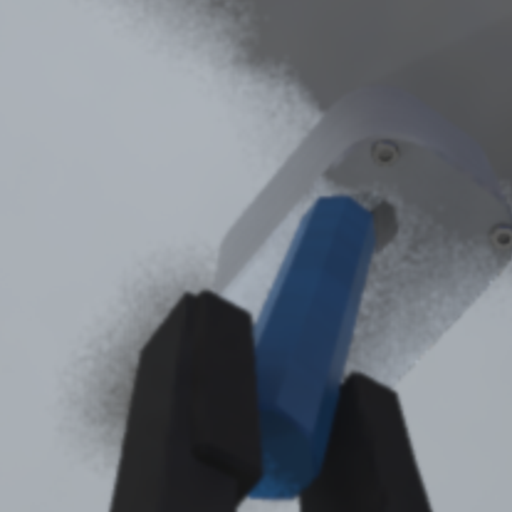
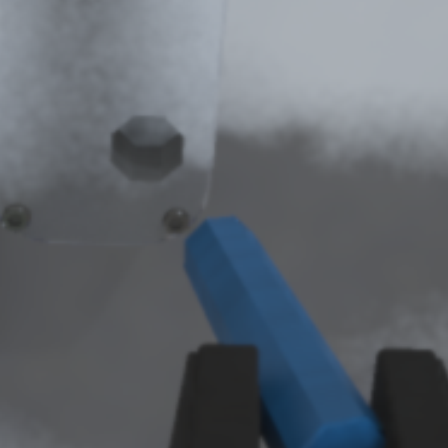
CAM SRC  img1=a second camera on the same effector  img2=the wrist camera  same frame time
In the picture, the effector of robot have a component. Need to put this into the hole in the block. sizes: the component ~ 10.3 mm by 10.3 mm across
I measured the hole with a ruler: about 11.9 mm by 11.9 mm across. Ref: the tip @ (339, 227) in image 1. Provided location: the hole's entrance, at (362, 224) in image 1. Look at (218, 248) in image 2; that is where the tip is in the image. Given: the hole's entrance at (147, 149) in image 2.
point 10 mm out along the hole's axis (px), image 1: (367, 257)
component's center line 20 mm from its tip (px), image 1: (313, 303)
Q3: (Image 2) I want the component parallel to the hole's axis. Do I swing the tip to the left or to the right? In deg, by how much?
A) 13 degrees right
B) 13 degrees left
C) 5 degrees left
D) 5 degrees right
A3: A
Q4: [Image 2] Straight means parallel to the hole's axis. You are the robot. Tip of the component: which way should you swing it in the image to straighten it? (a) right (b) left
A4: a
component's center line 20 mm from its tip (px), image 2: (259, 322)
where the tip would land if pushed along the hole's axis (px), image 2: (212, 184)
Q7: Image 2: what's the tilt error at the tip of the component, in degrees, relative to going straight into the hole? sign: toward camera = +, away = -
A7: -4°
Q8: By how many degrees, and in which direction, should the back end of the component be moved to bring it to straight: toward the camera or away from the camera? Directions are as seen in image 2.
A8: 4°, away from the camera
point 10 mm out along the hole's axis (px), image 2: (144, 176)
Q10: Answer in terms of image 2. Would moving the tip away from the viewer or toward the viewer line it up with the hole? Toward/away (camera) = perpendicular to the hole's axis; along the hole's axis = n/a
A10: toward
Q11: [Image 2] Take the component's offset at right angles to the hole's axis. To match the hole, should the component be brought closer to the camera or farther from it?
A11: Closer
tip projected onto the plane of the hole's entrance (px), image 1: (332, 162)
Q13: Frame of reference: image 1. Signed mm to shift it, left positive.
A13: -3.8 mm
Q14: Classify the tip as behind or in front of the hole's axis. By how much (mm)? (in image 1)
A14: in front, 12.3 mm
